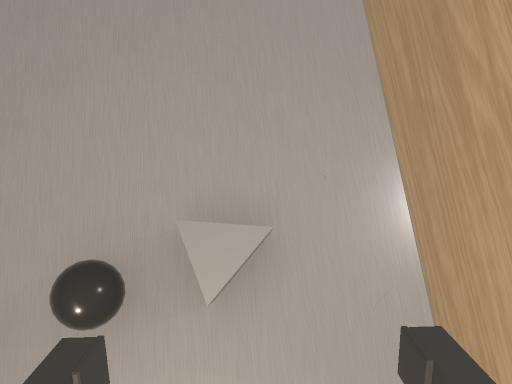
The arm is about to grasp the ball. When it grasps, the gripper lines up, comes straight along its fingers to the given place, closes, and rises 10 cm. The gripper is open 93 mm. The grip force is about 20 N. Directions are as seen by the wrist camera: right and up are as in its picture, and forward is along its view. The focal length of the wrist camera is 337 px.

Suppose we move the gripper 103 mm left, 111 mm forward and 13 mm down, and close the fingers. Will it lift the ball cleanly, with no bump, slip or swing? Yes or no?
Yes

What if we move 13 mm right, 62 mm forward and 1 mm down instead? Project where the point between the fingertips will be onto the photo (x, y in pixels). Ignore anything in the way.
(280, 295)

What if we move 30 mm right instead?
(347, 355)
